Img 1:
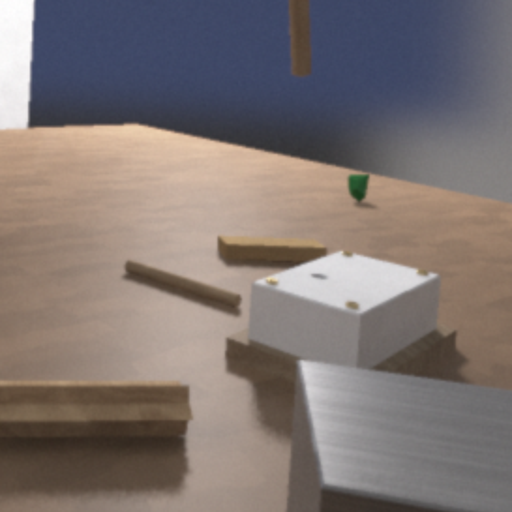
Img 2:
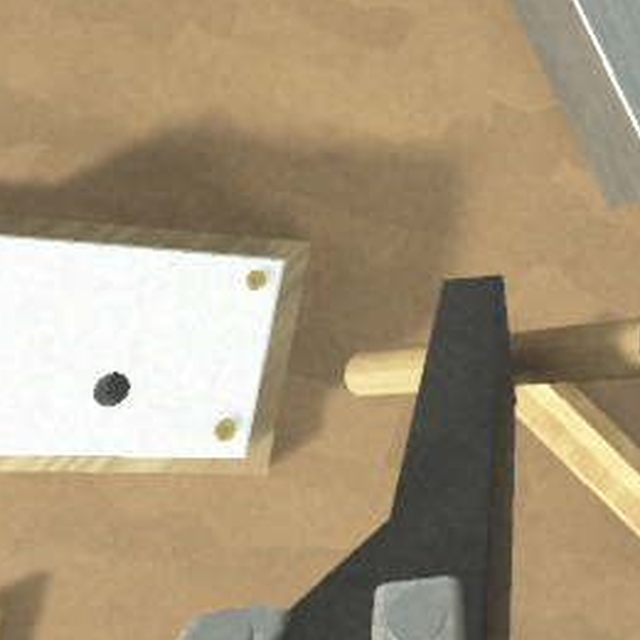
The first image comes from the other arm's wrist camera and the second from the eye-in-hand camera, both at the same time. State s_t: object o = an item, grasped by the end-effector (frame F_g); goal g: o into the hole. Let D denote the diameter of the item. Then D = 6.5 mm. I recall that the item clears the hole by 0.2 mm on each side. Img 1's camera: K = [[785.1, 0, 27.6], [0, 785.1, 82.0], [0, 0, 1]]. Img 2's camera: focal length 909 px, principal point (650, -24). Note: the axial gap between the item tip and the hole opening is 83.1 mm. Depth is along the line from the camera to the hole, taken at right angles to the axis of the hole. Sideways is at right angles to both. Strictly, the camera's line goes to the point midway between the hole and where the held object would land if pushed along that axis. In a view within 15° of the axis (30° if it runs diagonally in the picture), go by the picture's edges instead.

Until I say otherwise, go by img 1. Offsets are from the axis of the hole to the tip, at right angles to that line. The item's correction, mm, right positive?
11.5 mm
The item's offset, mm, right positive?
-11.5 mm
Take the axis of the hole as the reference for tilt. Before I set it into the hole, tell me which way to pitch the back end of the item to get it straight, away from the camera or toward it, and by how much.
Away from the camera by 24°
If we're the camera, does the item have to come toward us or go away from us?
away from us
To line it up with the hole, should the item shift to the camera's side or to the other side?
the other side
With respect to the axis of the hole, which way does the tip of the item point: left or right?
Right
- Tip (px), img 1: (301, 72)
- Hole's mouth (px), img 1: (319, 276)
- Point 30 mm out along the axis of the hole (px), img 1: (325, 202)
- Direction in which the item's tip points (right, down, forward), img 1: [0.18, 0.89, 0.41]
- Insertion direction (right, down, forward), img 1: [-0.05, 1.00, 0.07]
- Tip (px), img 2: (364, 372)
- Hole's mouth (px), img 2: (111, 389)
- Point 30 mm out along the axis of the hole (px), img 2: (90, 399)
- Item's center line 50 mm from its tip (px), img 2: (575, 353)
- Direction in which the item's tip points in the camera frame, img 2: [-0.72, 0.32, 0.62]
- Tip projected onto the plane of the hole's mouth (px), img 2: (327, 356)
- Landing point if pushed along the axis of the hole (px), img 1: (285, 305)
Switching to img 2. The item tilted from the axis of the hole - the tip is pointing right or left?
Left
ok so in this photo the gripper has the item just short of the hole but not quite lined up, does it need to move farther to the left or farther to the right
farther to the left
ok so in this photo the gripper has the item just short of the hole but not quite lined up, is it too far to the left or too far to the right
too far to the right
